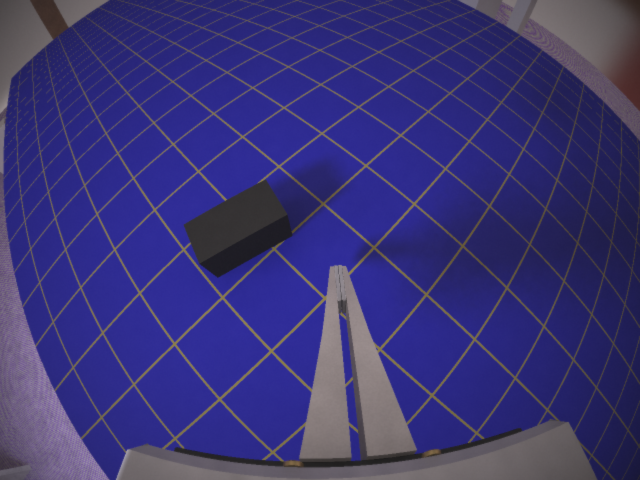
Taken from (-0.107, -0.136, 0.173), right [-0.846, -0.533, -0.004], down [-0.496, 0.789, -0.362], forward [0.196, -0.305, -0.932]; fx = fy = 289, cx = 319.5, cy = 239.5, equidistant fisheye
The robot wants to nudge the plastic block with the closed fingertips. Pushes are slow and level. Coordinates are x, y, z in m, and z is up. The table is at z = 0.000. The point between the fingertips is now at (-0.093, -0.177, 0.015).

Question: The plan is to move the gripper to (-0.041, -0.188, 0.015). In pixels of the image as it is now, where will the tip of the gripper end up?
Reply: (276, 212)

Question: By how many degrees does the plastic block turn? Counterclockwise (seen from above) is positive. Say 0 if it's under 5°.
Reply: 23

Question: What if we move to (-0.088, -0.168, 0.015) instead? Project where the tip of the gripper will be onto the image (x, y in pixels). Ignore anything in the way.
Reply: (322, 278)
